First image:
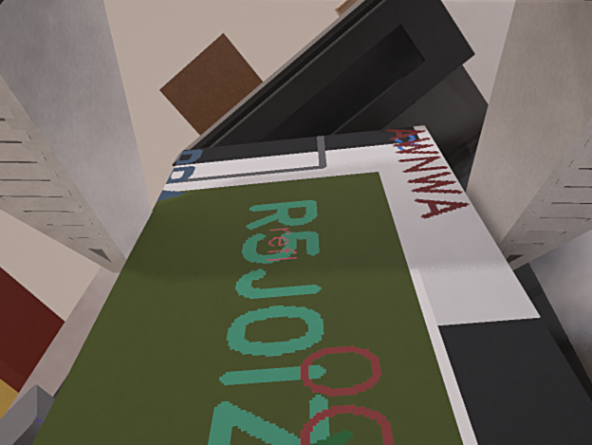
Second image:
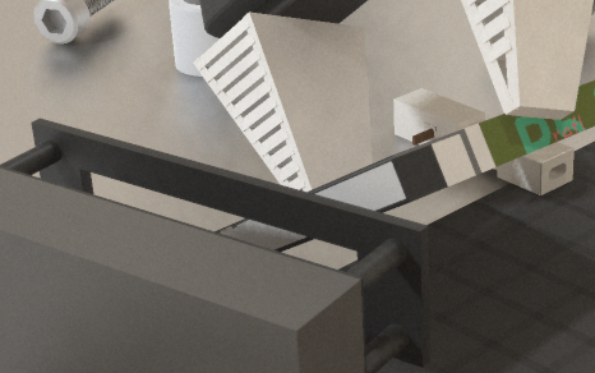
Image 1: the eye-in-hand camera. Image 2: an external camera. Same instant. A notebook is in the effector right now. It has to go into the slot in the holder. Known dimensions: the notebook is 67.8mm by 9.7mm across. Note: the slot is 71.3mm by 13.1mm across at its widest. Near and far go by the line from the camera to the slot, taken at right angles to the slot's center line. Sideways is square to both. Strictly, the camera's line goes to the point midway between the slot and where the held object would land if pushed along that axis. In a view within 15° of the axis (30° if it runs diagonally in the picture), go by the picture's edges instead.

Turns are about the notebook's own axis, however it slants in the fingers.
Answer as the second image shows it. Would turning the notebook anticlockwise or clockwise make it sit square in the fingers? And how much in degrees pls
Anticlockwise, 7°
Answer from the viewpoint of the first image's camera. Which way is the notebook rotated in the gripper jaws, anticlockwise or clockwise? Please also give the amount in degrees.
Anticlockwise, 7°
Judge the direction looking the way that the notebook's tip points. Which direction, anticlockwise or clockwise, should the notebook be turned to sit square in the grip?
Clockwise
